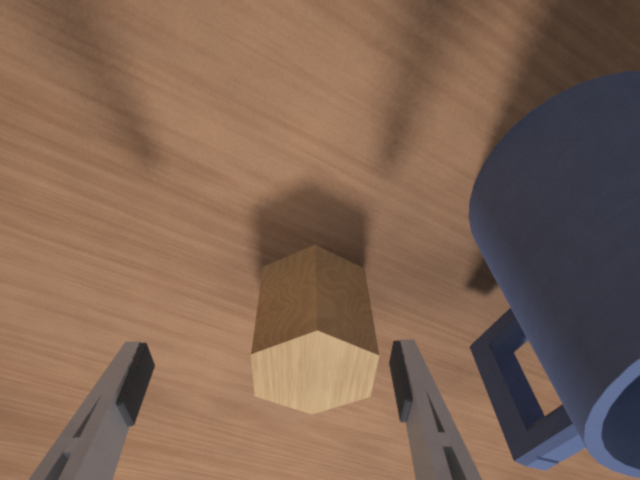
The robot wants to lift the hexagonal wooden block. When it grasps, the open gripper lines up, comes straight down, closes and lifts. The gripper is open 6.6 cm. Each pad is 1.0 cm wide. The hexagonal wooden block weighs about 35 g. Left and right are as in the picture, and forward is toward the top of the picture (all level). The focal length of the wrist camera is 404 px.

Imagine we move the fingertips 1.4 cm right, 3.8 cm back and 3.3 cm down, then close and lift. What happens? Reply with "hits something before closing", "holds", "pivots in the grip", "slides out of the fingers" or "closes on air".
holds
